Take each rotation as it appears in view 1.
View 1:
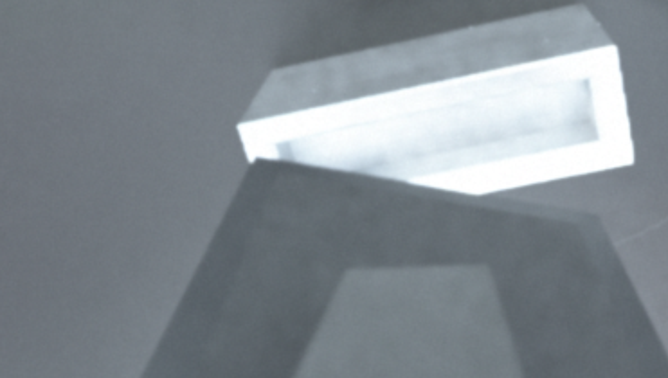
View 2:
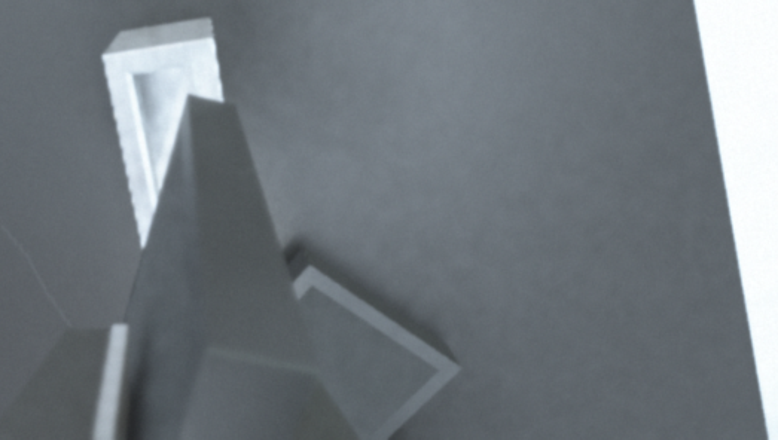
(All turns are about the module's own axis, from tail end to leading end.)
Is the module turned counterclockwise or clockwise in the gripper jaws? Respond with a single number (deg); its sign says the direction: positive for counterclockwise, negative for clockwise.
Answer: -14
